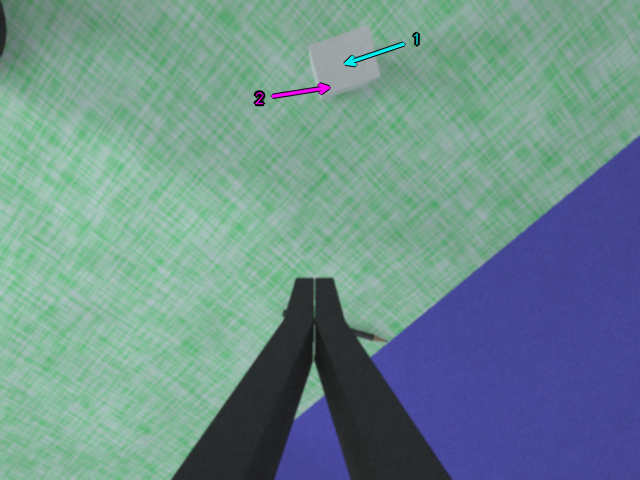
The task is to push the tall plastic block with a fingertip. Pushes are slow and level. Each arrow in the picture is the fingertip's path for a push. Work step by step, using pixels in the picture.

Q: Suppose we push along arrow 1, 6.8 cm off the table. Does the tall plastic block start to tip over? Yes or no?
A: Center of mass: (340, 69)
Path: (403, 44) to (346, 63)
The push is 6.8 cm up, and the edge of the base is 1.6 cm past the center of mass.
Tipping takes table friction over about 0.2, and most tables have more.
Answer: Yes
